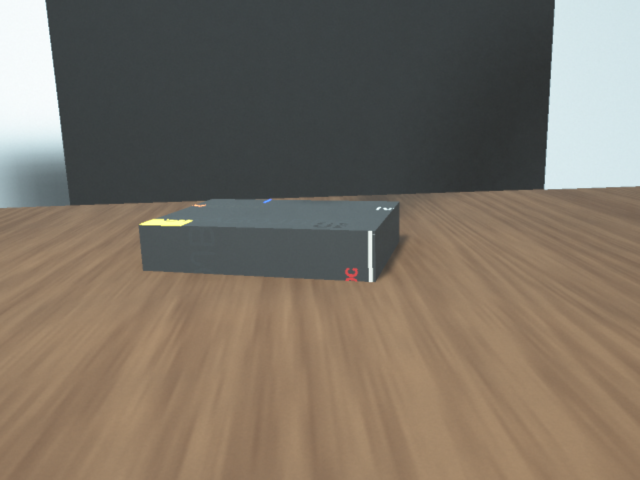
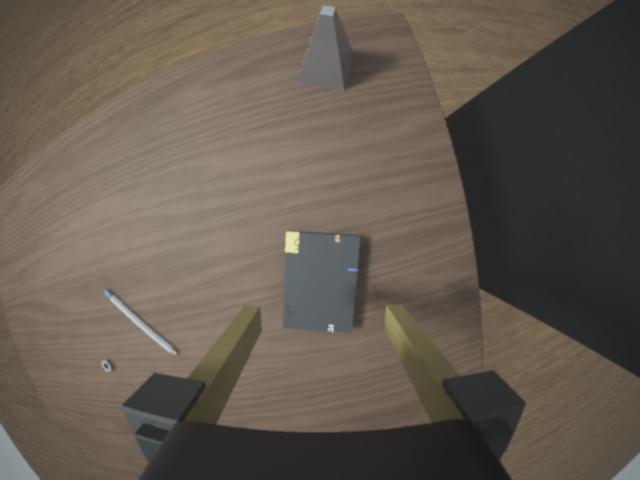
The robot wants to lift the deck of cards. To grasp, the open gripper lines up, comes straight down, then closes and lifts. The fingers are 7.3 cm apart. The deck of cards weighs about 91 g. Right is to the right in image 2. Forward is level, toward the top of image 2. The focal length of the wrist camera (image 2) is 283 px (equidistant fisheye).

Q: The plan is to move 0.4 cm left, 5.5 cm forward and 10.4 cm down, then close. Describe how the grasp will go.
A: The fingers miss it, and close on air.
